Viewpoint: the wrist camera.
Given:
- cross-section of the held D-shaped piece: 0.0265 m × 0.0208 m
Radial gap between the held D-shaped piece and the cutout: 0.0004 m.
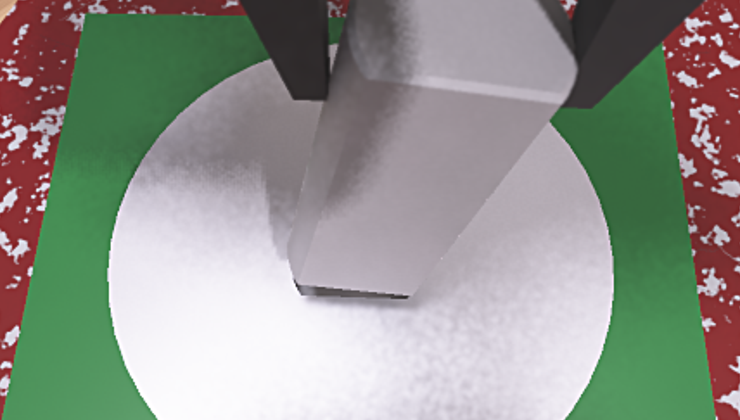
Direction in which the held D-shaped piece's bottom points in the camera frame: [-0.14, 0.38, 0.92]
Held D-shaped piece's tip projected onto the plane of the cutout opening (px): (356, 283)
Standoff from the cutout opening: 16 mm
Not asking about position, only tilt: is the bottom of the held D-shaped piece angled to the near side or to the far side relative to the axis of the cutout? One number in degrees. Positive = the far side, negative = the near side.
0
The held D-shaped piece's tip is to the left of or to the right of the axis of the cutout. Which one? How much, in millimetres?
0 mm
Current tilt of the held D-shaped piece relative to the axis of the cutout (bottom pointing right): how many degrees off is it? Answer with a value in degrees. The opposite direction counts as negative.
-10
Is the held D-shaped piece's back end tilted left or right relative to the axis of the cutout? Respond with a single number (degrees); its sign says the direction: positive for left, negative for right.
-10
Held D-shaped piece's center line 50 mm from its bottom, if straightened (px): (356, 113)
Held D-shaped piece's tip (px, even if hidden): (356, 254)
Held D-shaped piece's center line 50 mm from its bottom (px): (422, 118)
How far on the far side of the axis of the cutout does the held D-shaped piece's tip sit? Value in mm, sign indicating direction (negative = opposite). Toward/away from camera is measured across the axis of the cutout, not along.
-5
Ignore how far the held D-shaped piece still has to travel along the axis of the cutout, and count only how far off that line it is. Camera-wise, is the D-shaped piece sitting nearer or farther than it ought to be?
nearer
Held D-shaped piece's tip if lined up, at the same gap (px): (354, 230)
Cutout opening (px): (355, 261)
